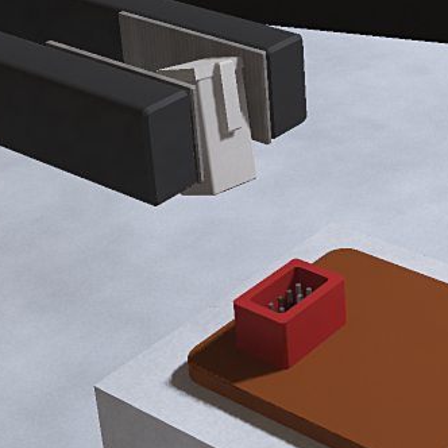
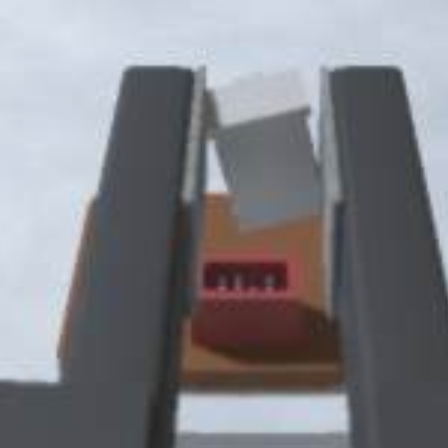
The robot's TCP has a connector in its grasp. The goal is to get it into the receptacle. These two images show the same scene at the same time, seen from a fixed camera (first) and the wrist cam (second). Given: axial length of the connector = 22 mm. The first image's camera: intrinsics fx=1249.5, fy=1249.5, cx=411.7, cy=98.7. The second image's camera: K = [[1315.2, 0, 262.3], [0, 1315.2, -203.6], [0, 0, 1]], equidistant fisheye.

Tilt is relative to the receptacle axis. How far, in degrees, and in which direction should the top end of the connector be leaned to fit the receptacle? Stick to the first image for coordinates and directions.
3° to the right

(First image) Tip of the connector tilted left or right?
Right

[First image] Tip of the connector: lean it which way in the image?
Left

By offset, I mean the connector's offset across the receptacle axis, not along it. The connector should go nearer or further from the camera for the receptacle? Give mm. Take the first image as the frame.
Nearer, 3 mm.

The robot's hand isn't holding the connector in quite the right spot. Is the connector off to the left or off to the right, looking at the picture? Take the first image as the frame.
It's off to the left.

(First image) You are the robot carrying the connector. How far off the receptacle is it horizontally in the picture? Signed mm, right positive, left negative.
-11 mm

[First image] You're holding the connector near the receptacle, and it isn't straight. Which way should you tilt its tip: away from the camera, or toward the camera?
away

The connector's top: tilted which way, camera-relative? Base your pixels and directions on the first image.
Away from the camera.
